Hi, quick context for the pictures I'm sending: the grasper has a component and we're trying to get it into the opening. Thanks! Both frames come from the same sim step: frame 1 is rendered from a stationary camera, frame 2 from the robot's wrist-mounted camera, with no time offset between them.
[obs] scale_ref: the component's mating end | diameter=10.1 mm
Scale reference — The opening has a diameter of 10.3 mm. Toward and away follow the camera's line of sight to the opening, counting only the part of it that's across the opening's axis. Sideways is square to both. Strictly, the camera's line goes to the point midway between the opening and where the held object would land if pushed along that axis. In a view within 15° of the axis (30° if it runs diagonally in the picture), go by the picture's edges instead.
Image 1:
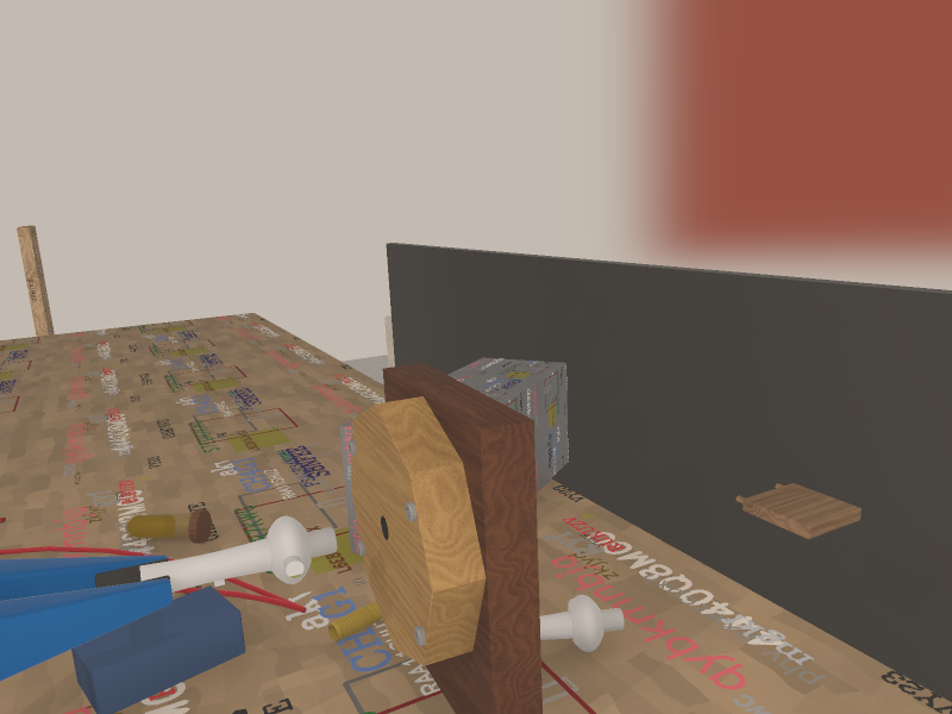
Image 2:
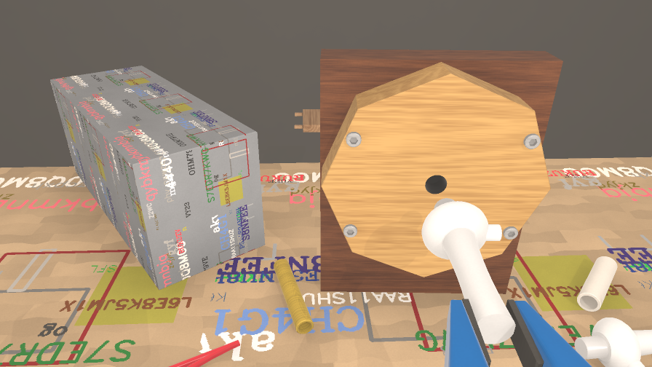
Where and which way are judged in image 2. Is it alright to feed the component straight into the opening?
Yes. It's lined up and straight, so push it straight in.
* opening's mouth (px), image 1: x=384, y=527
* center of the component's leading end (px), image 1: x=334, y=539
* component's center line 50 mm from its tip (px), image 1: x=201, y=569
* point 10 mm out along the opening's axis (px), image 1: x=360, y=533
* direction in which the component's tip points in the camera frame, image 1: [0.91, -0.13, 0.39]
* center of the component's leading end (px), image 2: x=445, y=207
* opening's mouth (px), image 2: x=436, y=184
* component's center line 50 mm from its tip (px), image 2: x=476, y=284
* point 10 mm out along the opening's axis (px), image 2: x=440, y=195
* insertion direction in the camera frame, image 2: [0.01, -0.48, 0.88]
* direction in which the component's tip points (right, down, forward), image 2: [0.02, -0.48, 0.88]
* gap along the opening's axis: 21.0 mm
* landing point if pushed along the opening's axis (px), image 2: x=436, y=184
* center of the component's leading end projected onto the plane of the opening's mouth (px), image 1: x=384, y=527
